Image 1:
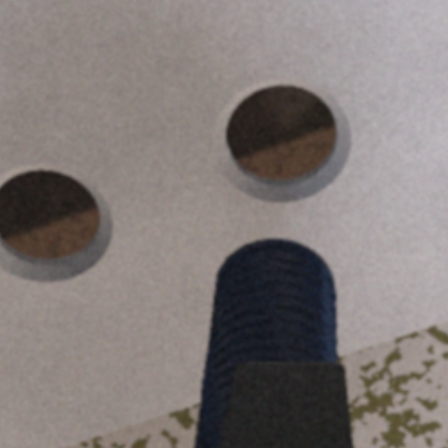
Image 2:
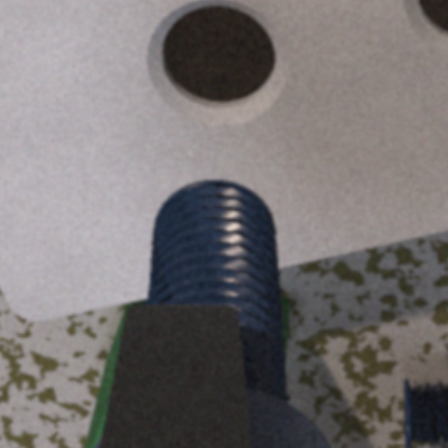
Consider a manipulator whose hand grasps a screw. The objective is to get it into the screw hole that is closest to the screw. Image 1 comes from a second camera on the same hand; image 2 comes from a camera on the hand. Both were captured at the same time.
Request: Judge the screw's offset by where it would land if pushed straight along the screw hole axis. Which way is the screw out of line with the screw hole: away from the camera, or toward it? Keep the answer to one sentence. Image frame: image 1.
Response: It is out of line toward the camera.
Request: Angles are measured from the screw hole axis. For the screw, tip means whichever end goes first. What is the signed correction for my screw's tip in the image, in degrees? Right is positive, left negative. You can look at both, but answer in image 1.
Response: -5°
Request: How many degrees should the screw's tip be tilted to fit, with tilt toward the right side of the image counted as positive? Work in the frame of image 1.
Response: -5°
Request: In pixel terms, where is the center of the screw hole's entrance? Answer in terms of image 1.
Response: [282, 142]
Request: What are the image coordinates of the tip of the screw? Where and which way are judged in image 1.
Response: [275, 287]
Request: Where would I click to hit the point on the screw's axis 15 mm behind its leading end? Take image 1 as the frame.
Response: [272, 356]
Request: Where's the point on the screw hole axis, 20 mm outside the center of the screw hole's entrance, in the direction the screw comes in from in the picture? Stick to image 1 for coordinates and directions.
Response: [291, 204]
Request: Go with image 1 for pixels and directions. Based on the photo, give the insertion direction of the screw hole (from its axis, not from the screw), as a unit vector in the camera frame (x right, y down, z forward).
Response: [-0.09, -0.52, 0.85]
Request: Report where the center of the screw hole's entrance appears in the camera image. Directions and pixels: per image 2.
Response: [217, 63]
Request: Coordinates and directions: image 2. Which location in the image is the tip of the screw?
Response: [214, 229]
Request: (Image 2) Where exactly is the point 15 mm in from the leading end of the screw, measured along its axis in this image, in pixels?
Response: [214, 299]
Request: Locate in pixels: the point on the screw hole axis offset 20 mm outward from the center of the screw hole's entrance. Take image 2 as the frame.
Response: [204, 128]
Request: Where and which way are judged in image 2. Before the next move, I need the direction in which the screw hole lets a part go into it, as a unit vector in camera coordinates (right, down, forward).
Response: [0.09, -0.54, 0.84]
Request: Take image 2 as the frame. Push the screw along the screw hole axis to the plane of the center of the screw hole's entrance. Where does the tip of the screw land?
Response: [240, 71]
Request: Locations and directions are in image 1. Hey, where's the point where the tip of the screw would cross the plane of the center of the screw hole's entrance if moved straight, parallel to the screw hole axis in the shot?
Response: [259, 136]
